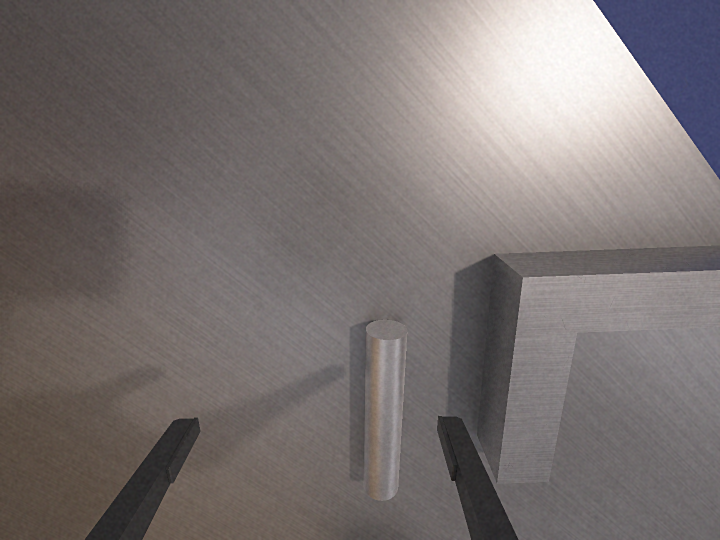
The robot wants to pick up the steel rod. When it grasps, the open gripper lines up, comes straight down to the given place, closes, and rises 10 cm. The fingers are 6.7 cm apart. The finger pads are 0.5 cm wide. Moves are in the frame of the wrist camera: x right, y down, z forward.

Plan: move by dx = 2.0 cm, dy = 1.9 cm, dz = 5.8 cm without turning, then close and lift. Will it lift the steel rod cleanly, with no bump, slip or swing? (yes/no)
yes

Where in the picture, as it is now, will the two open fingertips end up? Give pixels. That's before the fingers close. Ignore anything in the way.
(304, 411) and (455, 410)

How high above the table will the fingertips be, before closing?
0.5 cm
